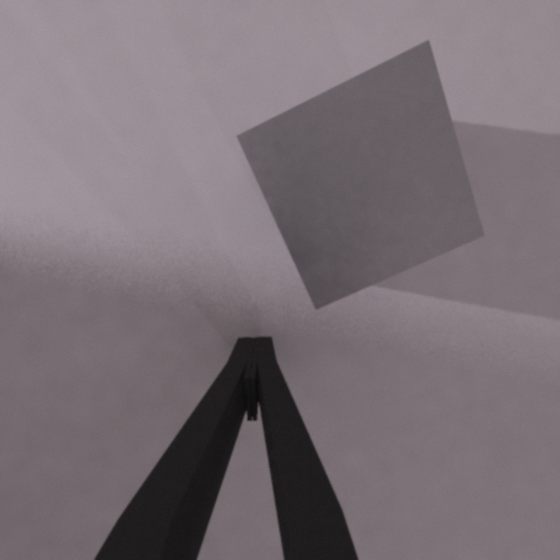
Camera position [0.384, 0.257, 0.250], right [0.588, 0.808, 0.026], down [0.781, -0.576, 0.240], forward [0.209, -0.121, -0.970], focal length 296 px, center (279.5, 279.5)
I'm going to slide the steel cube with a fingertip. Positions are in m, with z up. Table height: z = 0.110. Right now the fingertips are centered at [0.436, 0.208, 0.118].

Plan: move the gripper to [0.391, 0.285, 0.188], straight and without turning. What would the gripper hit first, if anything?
The steel cube

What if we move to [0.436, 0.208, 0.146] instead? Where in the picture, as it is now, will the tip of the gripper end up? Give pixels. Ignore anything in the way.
[252, 388]
